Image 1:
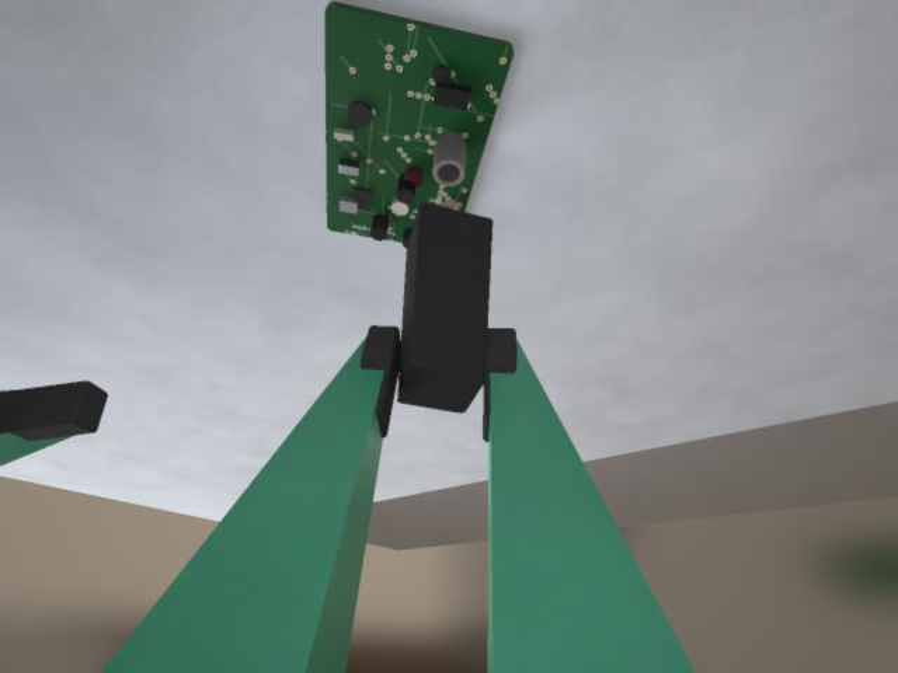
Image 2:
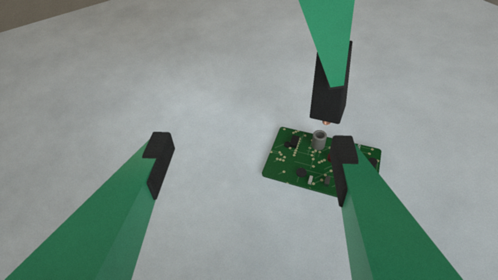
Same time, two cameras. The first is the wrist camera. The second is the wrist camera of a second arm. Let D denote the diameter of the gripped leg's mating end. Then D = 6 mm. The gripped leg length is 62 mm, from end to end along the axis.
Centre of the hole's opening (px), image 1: (449, 173)
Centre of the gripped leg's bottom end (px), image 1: (449, 211)
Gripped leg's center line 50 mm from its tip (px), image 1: (441, 348)
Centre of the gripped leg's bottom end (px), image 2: (326, 122)
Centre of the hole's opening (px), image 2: (320, 134)
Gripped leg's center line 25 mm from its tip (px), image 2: (329, 96)
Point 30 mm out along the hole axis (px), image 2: (325, 105)
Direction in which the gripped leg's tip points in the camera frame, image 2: [0.13, 0.63, 0.76]
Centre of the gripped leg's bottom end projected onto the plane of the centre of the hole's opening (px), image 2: (324, 134)
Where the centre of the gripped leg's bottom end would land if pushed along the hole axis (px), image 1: (450, 181)
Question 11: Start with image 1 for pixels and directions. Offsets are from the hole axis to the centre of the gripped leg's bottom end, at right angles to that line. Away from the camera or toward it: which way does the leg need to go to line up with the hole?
toward
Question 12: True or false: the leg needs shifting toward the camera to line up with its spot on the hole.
True
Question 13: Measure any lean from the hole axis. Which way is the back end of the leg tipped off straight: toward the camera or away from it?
The back end is tipped toward the camera.
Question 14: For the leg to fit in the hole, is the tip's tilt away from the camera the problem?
Yes
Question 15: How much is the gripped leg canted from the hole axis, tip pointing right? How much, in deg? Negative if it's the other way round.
1
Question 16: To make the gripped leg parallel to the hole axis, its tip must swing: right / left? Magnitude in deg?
Left, 1°
